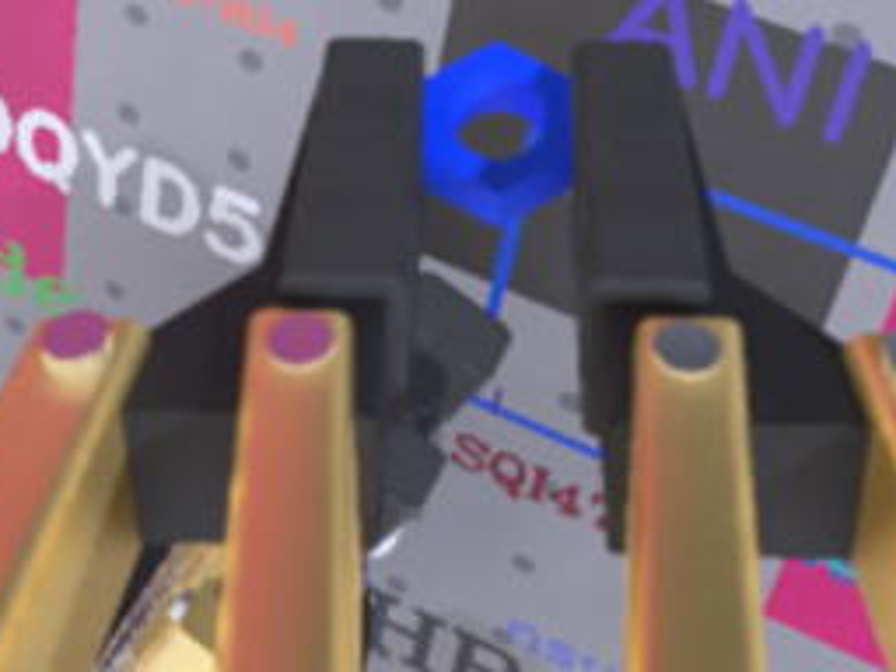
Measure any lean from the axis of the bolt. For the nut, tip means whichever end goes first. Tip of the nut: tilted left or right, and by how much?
Right by 9°
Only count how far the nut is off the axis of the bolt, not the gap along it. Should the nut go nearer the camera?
No
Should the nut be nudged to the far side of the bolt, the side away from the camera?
Yes
